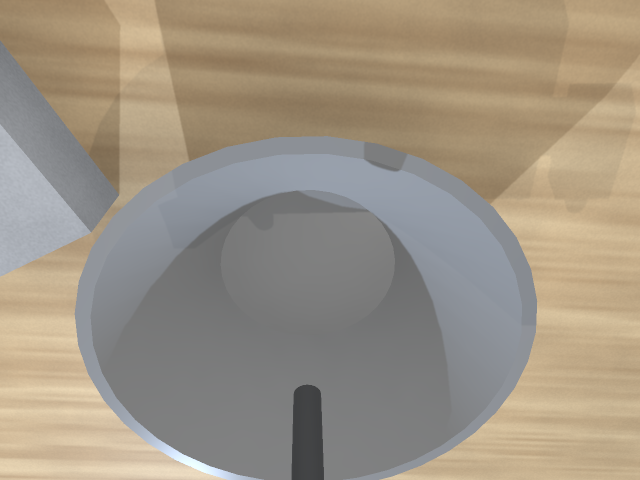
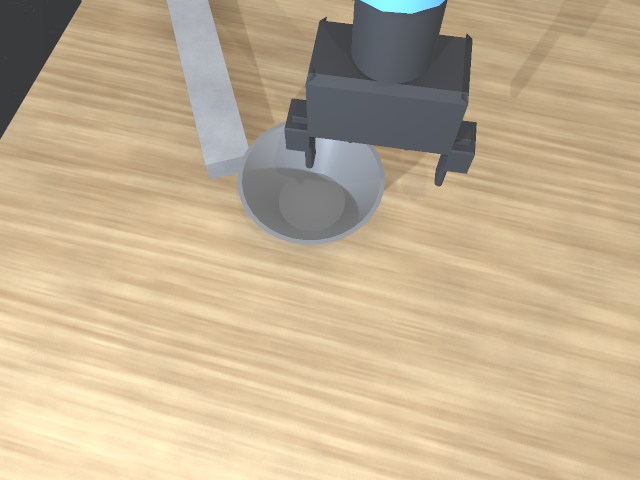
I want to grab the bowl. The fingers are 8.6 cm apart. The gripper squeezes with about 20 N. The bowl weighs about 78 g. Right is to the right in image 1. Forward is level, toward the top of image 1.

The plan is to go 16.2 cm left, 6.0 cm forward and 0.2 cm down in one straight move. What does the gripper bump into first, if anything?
Nothing
